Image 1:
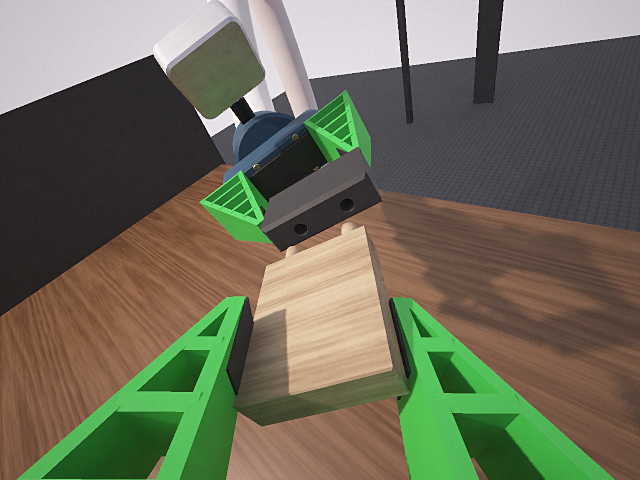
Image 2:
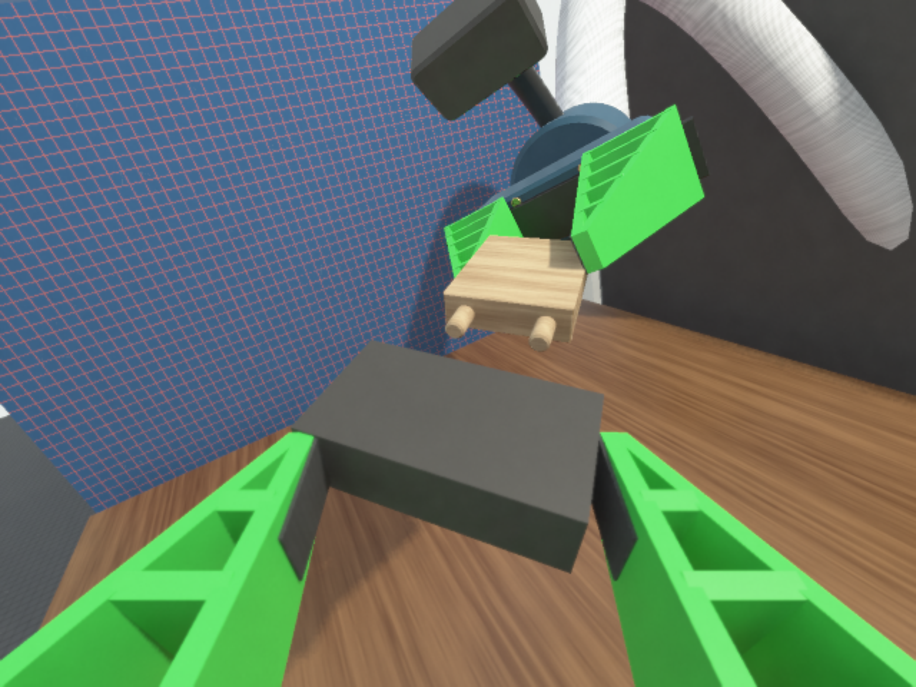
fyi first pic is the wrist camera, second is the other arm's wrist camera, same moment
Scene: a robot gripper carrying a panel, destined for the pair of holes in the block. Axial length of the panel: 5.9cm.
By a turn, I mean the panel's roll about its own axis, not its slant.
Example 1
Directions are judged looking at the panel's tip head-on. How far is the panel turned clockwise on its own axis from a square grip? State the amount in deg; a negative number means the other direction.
28
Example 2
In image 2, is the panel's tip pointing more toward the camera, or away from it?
Toward
